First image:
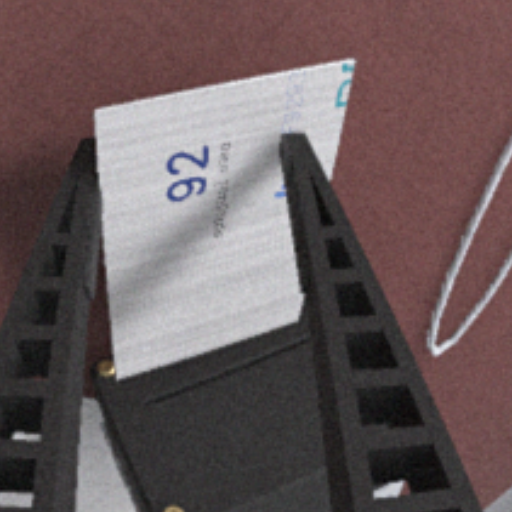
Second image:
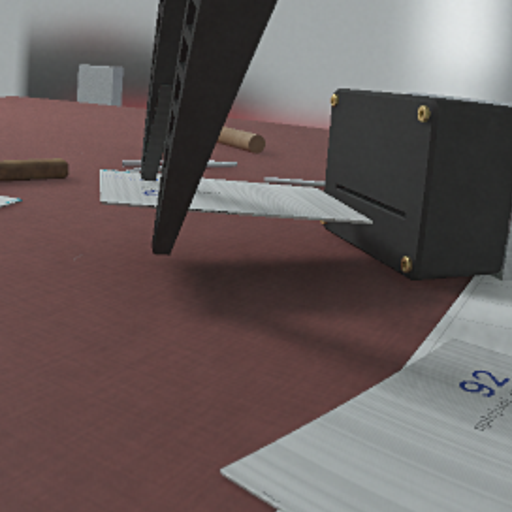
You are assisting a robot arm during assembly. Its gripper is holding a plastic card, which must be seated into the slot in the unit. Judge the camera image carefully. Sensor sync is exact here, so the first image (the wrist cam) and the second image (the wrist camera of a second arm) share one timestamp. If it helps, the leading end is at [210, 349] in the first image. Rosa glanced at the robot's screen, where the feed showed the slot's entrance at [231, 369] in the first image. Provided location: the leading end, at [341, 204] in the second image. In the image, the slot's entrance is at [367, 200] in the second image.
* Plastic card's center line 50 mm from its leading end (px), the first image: [222, 219]
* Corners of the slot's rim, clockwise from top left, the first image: [146, 400], [309, 335], [311, 338], [148, 403]
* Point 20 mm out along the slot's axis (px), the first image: [231, 328]
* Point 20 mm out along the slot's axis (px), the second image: [319, 199]
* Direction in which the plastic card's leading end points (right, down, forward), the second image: [0.95, 0.09, 0.29]
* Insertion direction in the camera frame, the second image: [0.94, 0.02, 0.35]
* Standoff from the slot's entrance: 14 mm
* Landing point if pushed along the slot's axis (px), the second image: [375, 204]
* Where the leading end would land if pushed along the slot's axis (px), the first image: [212, 376]

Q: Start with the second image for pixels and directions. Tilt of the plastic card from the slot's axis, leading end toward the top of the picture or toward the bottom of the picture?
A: Down

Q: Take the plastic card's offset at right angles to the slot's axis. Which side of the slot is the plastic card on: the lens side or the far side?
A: the lens side

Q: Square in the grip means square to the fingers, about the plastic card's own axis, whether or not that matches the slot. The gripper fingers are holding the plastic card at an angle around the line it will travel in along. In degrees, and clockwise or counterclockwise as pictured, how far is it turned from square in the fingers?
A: 22 degrees, counterclockwise

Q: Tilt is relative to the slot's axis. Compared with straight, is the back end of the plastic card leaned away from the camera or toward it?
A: Away from the camera
